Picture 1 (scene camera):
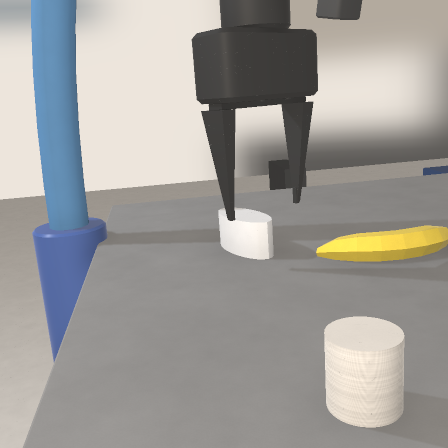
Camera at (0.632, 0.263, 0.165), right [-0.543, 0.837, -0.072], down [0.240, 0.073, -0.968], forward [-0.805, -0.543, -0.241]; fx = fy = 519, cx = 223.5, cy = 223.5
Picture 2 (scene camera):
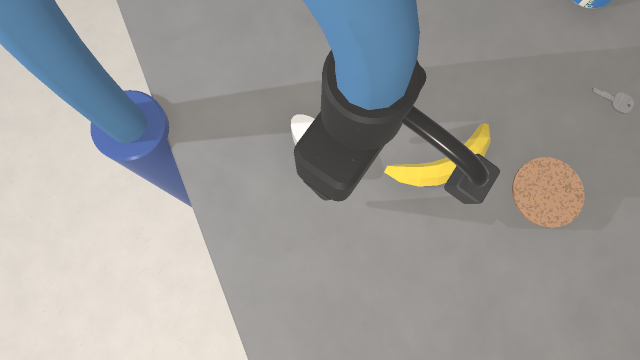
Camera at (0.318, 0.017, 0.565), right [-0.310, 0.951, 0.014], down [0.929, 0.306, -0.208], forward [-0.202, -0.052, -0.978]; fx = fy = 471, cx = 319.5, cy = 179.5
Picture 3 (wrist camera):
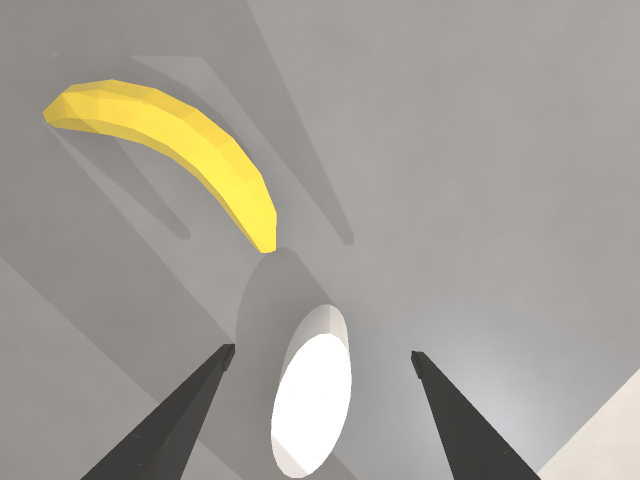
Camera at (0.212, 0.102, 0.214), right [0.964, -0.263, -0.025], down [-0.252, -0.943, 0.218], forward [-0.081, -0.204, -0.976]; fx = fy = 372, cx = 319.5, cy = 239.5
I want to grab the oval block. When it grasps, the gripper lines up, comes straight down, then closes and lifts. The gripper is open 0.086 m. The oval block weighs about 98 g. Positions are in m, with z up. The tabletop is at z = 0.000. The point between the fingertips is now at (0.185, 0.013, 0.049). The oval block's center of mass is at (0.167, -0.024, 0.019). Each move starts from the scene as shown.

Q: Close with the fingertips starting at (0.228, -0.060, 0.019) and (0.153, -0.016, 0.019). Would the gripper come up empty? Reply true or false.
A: true

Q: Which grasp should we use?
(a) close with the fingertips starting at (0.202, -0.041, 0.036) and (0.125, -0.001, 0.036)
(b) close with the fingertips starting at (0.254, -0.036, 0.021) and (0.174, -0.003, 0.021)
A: (a)

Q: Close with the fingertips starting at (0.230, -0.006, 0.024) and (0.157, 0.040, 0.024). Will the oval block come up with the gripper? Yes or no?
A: No

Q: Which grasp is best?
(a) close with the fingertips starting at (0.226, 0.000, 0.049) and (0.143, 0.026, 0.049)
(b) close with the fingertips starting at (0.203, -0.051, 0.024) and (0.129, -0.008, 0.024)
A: (b)

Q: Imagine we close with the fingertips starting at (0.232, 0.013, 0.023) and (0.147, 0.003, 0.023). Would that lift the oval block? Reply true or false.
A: false

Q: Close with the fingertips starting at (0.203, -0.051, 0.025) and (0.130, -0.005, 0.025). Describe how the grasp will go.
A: It's held firmly, and lifts cleanly.

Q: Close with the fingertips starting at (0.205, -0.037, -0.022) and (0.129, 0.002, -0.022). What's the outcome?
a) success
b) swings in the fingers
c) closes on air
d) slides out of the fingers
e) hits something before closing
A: e

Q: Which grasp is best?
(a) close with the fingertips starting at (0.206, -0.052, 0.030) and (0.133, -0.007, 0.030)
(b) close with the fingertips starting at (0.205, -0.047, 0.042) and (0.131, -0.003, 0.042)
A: (a)
